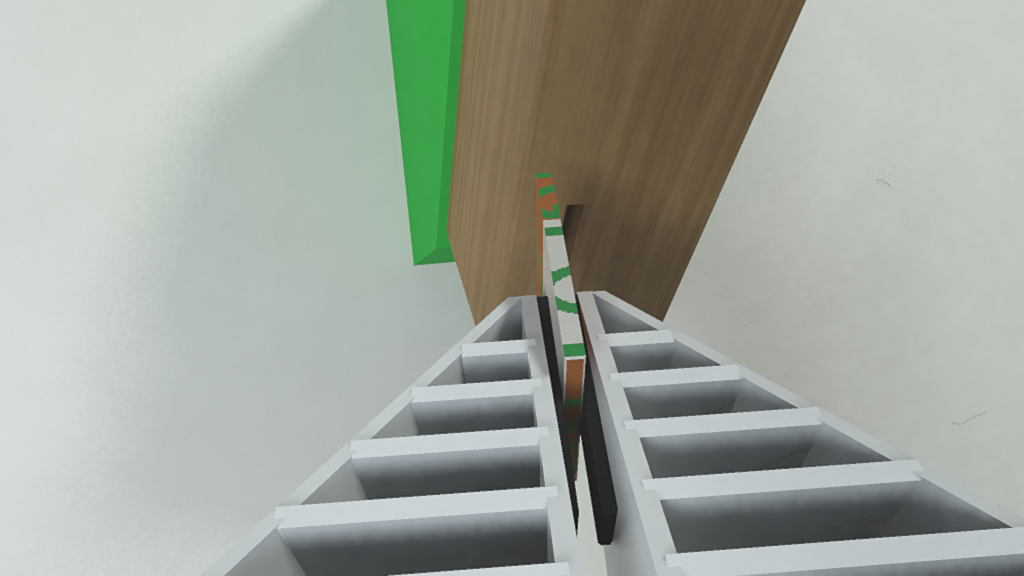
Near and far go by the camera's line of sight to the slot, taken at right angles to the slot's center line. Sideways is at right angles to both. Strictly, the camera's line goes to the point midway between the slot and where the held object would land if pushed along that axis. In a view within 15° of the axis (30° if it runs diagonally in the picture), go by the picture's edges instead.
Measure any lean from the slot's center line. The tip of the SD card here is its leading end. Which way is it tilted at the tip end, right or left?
right
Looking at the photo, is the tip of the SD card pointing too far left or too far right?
It's pointing too far right.
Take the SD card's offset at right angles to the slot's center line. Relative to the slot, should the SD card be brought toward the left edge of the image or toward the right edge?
It should be brought toward the right edge.
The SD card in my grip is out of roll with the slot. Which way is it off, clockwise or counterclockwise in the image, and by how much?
Counterclockwise, by 9.6°.
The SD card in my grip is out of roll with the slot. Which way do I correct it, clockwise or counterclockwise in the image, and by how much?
Clockwise, by 9.6°.
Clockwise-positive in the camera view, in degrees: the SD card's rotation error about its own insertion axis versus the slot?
-9.6°
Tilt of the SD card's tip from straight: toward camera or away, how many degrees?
Away, 6.6°
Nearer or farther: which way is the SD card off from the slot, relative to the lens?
Nearer
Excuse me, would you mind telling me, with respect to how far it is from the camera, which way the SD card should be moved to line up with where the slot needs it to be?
Farther from the camera
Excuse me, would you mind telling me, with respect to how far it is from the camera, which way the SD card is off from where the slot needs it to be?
Too near the camera
